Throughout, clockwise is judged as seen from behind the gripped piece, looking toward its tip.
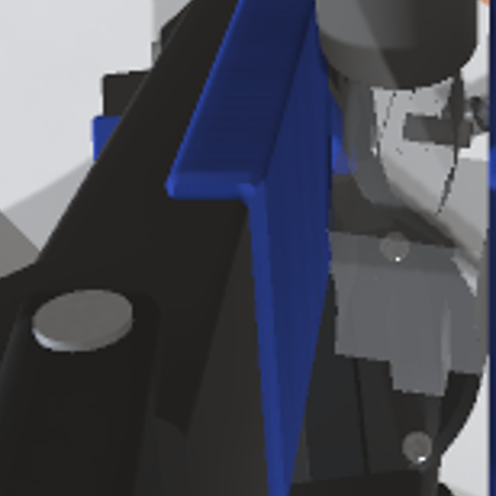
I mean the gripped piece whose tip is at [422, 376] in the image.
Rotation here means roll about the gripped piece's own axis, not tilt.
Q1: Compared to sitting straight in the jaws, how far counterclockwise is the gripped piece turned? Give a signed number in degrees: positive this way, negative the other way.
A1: -9
